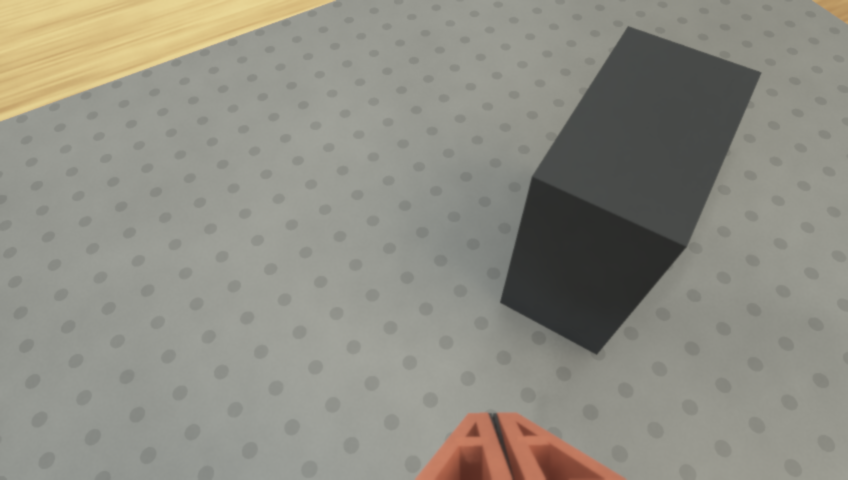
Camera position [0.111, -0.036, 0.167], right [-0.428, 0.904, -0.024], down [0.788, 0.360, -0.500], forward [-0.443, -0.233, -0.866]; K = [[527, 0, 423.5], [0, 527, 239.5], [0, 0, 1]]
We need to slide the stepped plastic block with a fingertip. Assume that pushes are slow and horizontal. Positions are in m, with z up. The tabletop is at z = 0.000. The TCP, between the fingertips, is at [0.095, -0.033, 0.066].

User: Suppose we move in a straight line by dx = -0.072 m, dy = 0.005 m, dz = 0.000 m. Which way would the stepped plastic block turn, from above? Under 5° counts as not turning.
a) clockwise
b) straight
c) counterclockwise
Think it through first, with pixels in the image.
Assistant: The push goes from [492, 459] to [626, 174].
In the image, it goes mostly up.
The center of mass is at [619, 190]. Projected to the push's height, it's at [659, 111].
The push's line passes through the center of mass.
Pushing up, through the center of mass, slides it with almost no turn.
Answer: b

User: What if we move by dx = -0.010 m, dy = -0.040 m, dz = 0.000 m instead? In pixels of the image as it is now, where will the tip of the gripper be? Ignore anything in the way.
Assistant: [328, 325]

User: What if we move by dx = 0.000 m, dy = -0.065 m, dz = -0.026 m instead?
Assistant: [242, 356]

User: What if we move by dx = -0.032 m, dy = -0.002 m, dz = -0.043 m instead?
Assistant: [513, 363]
